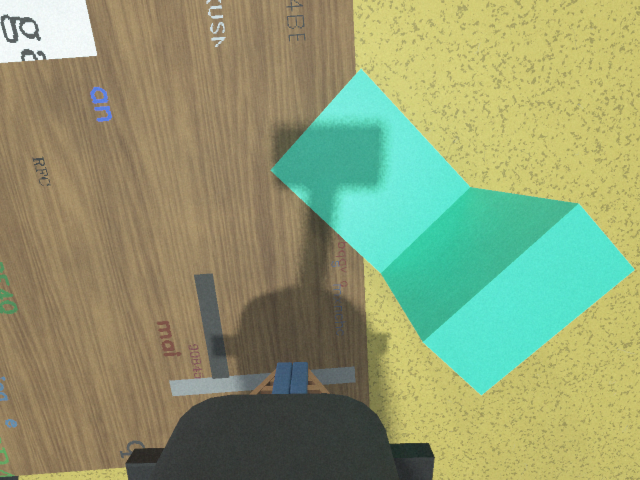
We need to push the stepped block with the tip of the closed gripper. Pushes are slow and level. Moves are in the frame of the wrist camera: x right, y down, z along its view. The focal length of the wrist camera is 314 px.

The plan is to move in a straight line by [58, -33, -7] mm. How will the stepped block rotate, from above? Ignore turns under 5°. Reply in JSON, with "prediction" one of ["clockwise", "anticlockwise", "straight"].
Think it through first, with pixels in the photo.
The push goes from [292, 369] to [425, 300].
In the photo, it goes mostly right.
The center of mass is at [433, 236].
The push's line passes below the center of mass.
Pushing right, below the center of mass, turns it counterclockwise.
Answer: {"prediction": "anticlockwise"}
